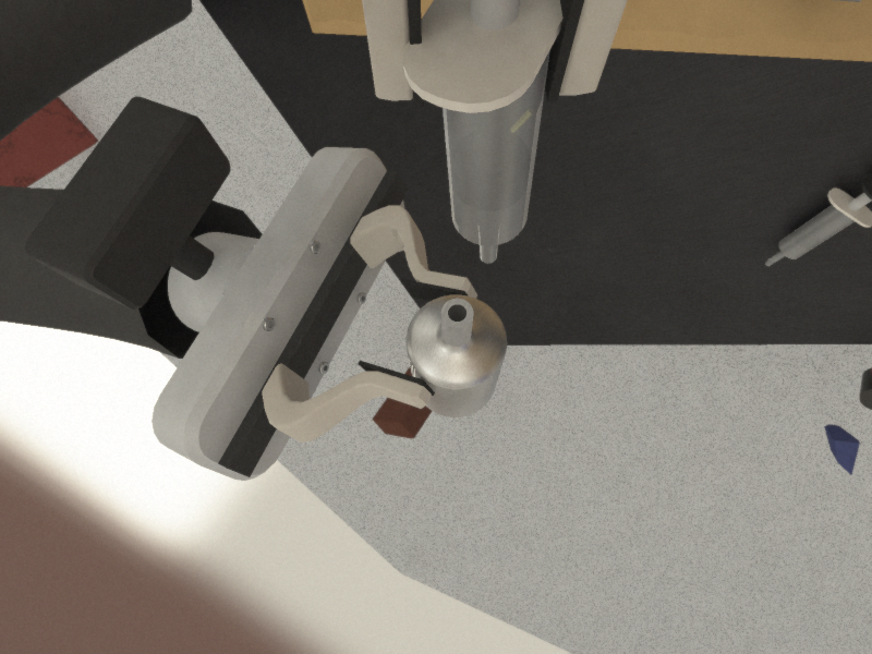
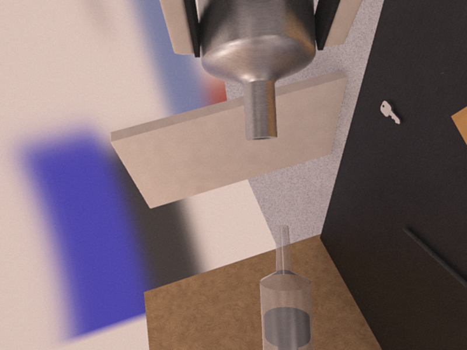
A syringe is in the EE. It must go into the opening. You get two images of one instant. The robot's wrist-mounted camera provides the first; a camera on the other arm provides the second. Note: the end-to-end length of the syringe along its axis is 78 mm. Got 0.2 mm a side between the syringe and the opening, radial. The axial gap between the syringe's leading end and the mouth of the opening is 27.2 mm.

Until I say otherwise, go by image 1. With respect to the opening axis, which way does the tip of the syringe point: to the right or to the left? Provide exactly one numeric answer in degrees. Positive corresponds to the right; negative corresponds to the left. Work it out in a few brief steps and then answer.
Tip at [488, 256]
50 mm back along its center line: [492, 89]
If it were straight, that would be at [511, 92]
The difference has a component of 18.8 px to the left
At about 6.6 px/mm, that's 18.8 / 6.6 = 2.8 mm
Its tail end leans asin(2.8 / 50) = 3° that way, so its tip points to the right
Answer: 3

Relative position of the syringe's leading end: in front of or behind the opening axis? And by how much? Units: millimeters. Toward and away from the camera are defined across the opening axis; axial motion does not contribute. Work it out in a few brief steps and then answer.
Image 1: tip at [488, 256], opening at [457, 313]
Image 2: tip at [281, 225], opening at [261, 138]
Let g be the gap along the axis, d the offset away from image 1's camera, and s the offset to the right in image 1
s ≈ 6.7 mm
In image 1 it looks 13.8 mm out along the axis: 0.4 g + 0.92 d - 0.05 s = 13.8
In image 2 it looks 27.7 mm out along the axis: 0.99 g - 0.02 d + 0.1 s = 27.7
Solving: g = 27.4 mm, d = 3.5 mm
Answer: 3.5 mm behind

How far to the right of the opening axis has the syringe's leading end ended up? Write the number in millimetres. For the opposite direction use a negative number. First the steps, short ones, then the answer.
Tip at [488, 256], opening at [457, 313]
Gap along the axis ≈ 27.2 mm
Pushed straight in, it lands at [481, 303]
Its miss has a component of 23.6 px to the right
Scale that way ≈ 3.51 px/mm
Offset = 23.6 / 3.51 = 6.7 mm
Answer: 6.7

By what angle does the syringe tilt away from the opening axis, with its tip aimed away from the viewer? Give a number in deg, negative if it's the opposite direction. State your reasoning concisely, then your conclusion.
Tip at [488, 256]
50 mm back along its center line: [492, 89]
If it were straight, that would be at [511, 92]
The difference has a component of 2.4 px away from the viewer
At about 5.07 px/mm, that's 2.4 / 5.07 = 0.5 mm
Its tail end leans asin(0.5 / 50) = 1° that way, so its tip points toward the viewer
Answer: -1

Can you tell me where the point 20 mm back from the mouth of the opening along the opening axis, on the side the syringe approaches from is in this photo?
[458, 281]

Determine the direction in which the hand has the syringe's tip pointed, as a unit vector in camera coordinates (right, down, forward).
[0.08, 0.37, 0.93]

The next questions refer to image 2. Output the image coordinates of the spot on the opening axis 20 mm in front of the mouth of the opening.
[265, 206]

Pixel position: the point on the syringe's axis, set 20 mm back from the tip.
[285, 289]

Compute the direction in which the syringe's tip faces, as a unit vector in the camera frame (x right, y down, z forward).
[-0.05, -1.00, 0.02]

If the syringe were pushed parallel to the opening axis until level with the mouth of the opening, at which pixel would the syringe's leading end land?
[277, 139]

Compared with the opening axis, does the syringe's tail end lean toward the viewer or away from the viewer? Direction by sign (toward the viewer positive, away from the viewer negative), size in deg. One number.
3

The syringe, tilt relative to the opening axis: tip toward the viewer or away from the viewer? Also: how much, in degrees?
3 degrees away
